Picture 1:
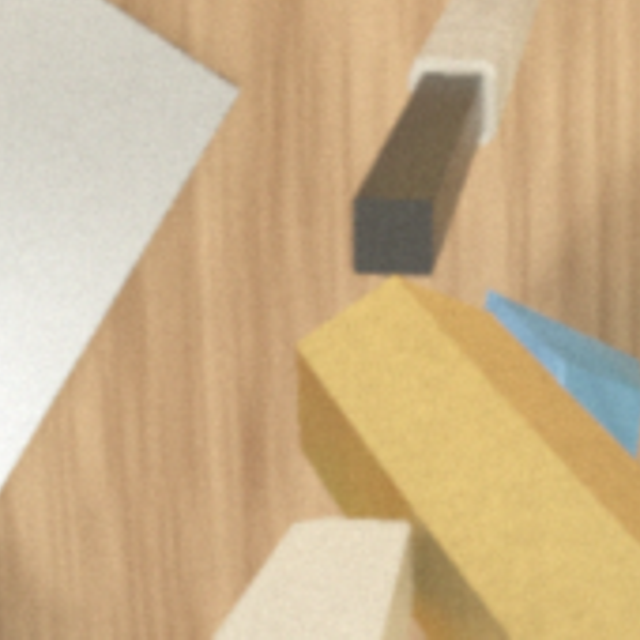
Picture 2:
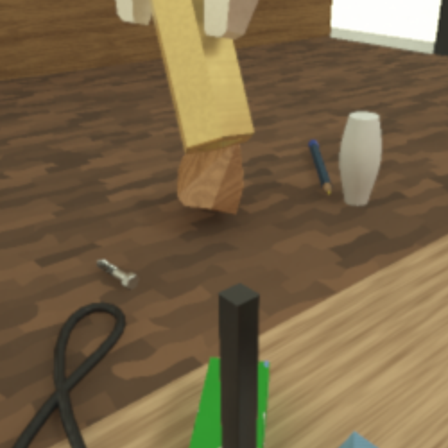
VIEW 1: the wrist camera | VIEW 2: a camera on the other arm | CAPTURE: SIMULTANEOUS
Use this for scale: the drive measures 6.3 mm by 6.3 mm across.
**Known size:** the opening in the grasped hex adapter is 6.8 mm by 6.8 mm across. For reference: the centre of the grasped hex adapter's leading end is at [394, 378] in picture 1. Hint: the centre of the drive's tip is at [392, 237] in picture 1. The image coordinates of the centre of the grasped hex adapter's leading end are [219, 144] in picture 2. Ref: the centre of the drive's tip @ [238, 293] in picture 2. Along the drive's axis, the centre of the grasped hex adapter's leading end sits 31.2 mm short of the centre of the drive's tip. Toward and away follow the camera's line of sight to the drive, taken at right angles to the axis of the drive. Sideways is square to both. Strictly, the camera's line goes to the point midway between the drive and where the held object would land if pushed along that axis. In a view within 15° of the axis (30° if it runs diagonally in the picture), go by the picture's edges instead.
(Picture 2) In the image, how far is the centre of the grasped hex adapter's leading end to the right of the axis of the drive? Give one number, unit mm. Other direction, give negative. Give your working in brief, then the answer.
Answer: Leading end at [219, 144], drive at [238, 293]
Gap along the axis ≈ 31.2 mm
Pushed straight on, it lands at [221, 287]
Its miss has a component of 17.1 px left
Scale that way ≈ 4.8 px/mm
Offset = 17.1 / 4.8 = 3.6 mm
Answer: -3.6

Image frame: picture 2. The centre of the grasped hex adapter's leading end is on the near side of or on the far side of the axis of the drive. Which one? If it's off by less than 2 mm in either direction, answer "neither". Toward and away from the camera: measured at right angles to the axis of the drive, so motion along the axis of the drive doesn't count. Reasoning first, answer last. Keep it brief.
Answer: Picture 2: leading end at [219, 144], drive at [238, 293]
Picture 1: leading end at [394, 378], drive at [392, 237]
Let g be the gap along the axis, d the offset away from picture 2's camera, and s the offset to the right in picture 2
s ≈ -3.6 mm
In picture 2 it looks 27.7 mm out along the axis: 0.84 g + 0.54 d + 0.01 s = 27.7
In picture 1 it looks 3.6 mm across the axis (right is positive): 0.96 d - 0.29 s = 3.6
Solving: g = 31.3 mm, d = 2.7 mm
Answer: far side

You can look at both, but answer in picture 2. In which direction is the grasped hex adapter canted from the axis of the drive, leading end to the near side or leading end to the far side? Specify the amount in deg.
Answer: near side, 26°

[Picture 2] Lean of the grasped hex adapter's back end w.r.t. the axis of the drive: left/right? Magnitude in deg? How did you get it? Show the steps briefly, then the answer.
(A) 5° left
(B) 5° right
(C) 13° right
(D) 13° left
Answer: Leading end at [219, 144]
20 mm back along its center line: [194, 40]
If it were straight, that would be at [217, 33]
The difference has a component of 24.5 px left
At about 5.58 px/mm, that's 24.5 / 5.58 = 4.4 mm
Its back end leans asin(4.4 / 20) = 13° that way, so its leading end points right
Answer: D

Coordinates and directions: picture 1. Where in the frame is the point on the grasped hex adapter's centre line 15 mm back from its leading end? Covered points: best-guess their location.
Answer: [492, 500]

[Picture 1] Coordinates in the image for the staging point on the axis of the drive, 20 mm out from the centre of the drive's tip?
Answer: [352, 327]

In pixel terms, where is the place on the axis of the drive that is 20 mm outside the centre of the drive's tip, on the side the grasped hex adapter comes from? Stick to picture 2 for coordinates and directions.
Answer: [238, 205]

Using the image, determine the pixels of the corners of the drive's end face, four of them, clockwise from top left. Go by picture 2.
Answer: [217, 293], [240, 282], [260, 294], [237, 306]

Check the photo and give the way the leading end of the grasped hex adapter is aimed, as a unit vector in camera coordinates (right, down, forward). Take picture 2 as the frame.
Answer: [0.23, 0.97, 0.01]

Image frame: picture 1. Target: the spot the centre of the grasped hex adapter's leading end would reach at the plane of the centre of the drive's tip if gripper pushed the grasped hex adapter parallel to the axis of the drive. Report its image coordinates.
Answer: [447, 227]

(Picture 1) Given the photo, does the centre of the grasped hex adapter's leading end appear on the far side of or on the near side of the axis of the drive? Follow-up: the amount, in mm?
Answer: near side, 2.5 mm

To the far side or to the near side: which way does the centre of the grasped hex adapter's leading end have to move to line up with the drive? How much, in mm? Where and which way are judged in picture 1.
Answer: far side, 2.5 mm
